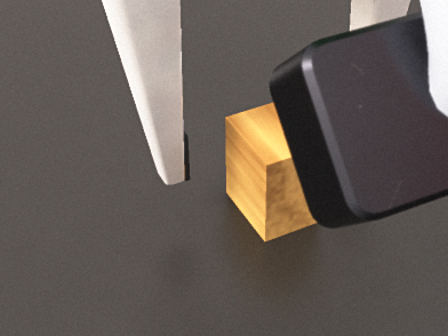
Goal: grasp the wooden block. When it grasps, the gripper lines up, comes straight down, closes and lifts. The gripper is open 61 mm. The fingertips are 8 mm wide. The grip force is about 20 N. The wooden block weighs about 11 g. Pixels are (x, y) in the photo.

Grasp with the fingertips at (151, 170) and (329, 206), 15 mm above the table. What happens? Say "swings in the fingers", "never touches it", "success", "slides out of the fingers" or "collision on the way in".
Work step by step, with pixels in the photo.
Way in: clear.
The fingers overlap it by 18 mm from their tips.
They meet a corner or a slope.
That's too steep for friction to hold.
Answer: slides out of the fingers
